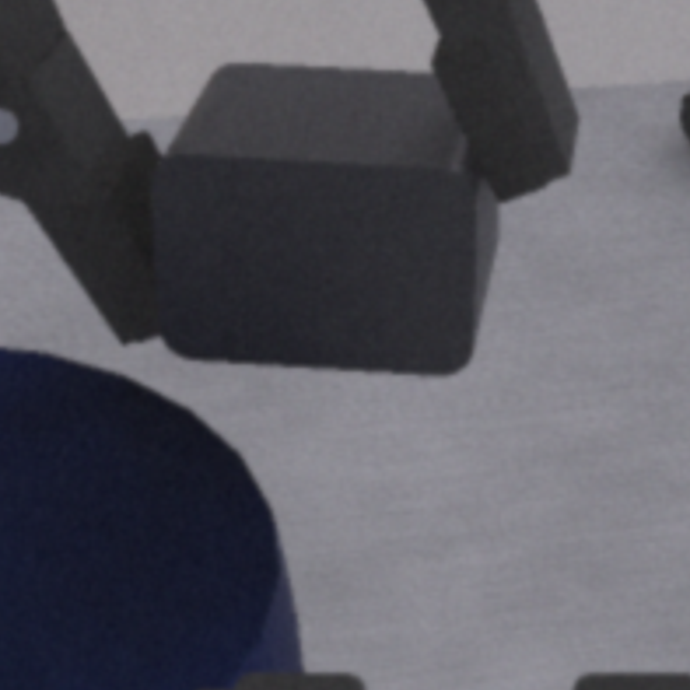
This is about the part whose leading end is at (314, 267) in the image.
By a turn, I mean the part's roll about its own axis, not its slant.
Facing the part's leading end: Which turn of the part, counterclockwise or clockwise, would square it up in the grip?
counterclockwise

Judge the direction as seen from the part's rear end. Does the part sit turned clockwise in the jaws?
no

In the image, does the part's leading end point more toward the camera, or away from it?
toward
